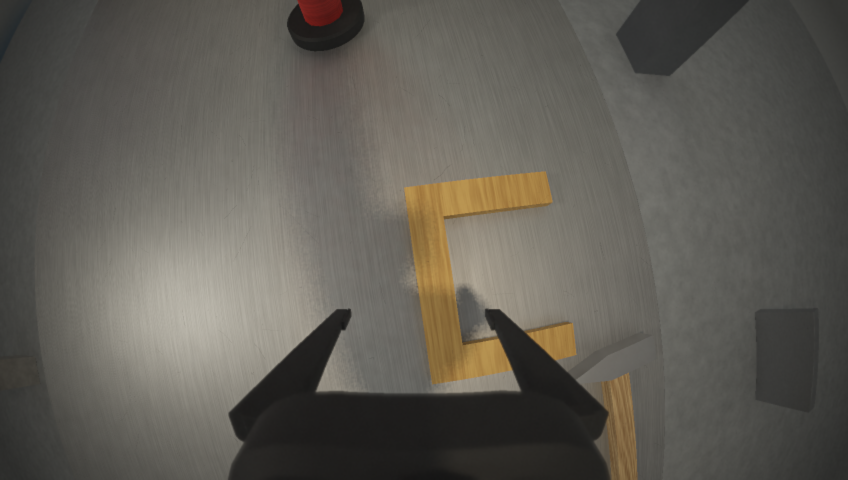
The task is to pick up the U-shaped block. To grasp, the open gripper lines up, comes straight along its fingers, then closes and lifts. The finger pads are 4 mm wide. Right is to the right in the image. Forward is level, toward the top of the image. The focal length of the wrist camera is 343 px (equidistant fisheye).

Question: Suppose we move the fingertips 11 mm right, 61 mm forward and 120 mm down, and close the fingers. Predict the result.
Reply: It's held firmly, and lifts cleanly.
